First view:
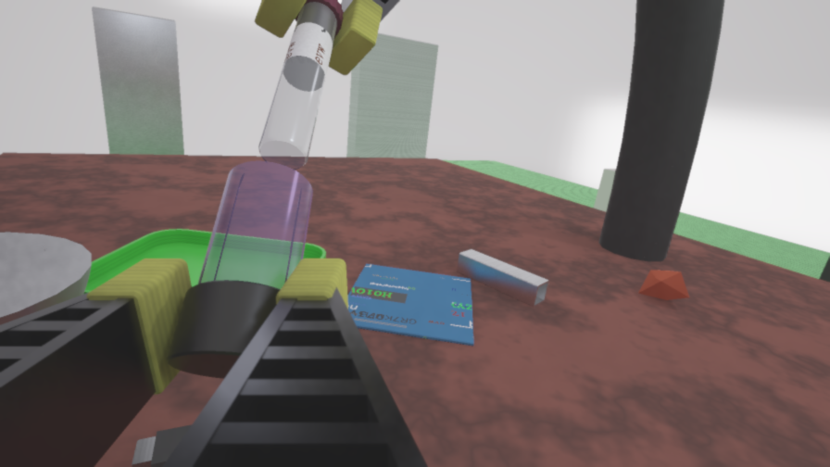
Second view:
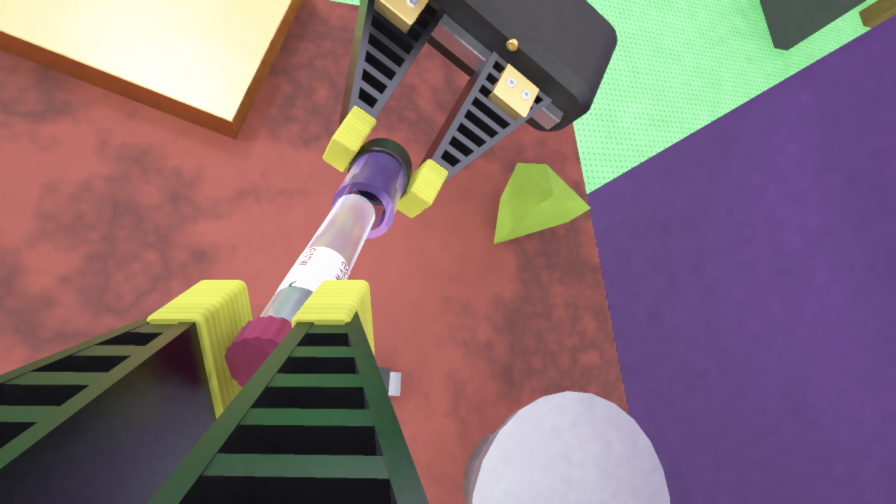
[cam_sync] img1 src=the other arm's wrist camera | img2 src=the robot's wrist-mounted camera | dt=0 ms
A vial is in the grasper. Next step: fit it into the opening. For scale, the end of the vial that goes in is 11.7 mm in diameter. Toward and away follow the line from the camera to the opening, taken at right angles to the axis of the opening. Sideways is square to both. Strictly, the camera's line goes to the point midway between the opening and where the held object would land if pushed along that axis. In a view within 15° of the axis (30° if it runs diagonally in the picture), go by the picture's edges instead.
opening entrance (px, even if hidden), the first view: (271, 187)
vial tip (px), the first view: (282, 156)
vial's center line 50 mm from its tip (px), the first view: (314, 34)
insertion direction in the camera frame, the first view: [0.00, 0.86, -0.50]
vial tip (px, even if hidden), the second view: (356, 211)
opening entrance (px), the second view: (362, 211)
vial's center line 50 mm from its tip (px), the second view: (293, 321)
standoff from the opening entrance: 7.4 mm
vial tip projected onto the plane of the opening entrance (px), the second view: (361, 201)
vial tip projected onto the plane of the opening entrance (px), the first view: (277, 180)
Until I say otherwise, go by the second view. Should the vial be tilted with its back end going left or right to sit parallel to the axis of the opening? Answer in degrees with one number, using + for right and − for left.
2
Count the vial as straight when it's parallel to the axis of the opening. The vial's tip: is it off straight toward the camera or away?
Toward, by 2°.
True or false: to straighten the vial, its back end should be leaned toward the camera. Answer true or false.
true
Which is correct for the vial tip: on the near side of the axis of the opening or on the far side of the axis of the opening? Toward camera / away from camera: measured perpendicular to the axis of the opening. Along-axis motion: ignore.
near side
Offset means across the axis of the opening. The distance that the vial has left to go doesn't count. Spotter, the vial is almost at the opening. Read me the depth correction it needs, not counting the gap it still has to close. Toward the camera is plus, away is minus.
-2.9 mm
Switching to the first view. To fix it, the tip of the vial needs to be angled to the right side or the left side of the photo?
It needs to be angled to the right side.
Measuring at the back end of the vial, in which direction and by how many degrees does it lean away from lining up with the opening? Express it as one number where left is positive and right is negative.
-2°
